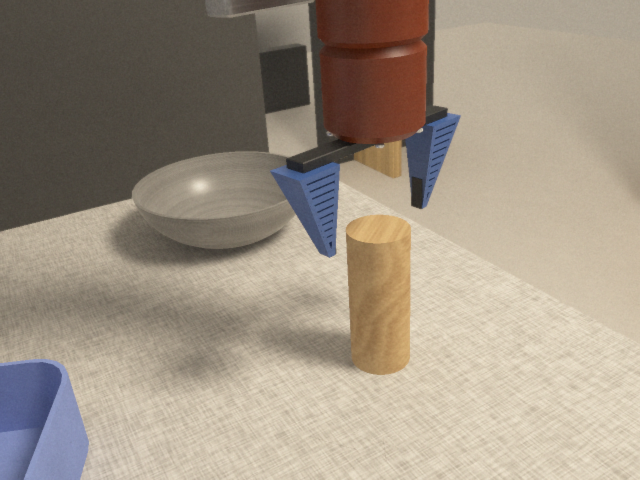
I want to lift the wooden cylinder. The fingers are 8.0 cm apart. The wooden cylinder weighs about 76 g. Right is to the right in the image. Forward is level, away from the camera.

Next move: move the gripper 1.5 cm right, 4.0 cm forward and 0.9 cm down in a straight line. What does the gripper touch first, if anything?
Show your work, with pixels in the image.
Path of the gripper's tip: (376, 228) to (394, 213)
Height above the table: 9.7 cm to 8.8 cm
After 2.4 cm, a finger hits the wooden cylinder at (348, 234).
Answer: The wooden cylinder
